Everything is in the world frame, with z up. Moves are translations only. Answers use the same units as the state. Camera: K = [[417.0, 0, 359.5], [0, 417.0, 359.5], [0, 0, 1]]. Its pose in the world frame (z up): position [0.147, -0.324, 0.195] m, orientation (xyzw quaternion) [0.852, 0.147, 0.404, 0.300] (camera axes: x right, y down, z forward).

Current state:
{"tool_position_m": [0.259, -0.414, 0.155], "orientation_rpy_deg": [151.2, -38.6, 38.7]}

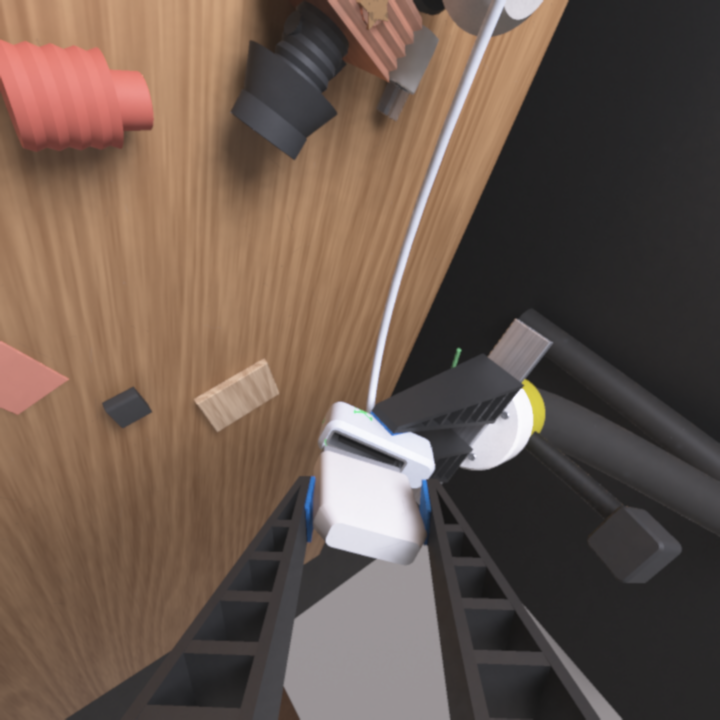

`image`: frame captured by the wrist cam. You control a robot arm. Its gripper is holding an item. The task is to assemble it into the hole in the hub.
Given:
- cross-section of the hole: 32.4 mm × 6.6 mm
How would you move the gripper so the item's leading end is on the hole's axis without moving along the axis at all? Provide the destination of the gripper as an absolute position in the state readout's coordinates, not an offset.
[0.261, -0.415, 0.158]

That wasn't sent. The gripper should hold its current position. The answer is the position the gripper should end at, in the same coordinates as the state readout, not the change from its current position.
[0.259, -0.414, 0.155]
